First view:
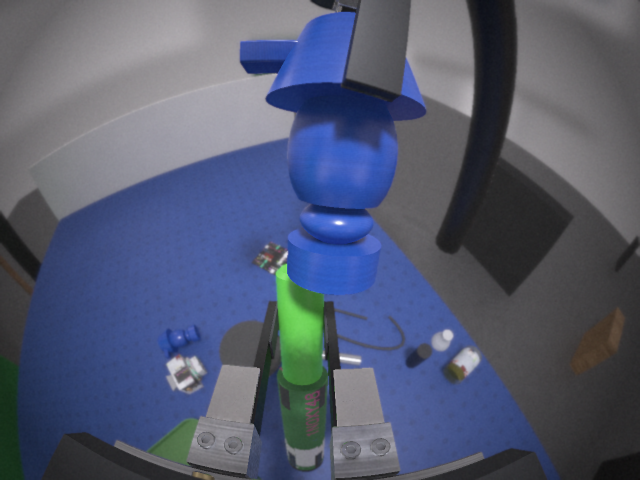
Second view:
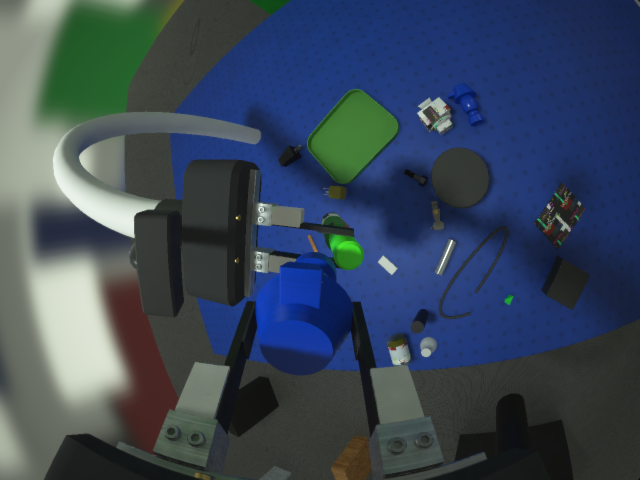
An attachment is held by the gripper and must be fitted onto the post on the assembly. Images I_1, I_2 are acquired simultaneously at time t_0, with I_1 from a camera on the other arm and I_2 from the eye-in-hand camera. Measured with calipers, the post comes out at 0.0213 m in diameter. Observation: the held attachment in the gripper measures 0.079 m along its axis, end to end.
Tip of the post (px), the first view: (300, 268)
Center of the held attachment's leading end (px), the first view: (331, 272)
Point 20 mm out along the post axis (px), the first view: (299, 222)
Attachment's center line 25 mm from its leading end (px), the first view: (338, 199)
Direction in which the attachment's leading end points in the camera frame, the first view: [-0.07, 0.95, 0.32]
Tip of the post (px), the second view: (349, 256)
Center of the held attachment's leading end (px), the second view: (314, 273)
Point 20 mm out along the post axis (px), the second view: (354, 265)
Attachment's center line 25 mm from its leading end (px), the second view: (310, 289)
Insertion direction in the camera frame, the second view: [0.00, -0.21, 0.98]
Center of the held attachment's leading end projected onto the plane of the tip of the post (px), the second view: (314, 269)
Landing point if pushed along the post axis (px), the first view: (330, 290)

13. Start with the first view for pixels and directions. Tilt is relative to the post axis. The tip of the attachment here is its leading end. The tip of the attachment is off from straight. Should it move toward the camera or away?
toward

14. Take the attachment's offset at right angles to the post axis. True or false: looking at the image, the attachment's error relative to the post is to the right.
True

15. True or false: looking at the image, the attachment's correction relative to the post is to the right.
False

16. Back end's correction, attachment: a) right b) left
b

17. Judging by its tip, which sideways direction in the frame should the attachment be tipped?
Right

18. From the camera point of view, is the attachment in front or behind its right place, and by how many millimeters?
In front, 23 mm

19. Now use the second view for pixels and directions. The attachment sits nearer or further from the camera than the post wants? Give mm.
Further, 3 mm.

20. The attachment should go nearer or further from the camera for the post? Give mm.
Nearer, 3 mm.
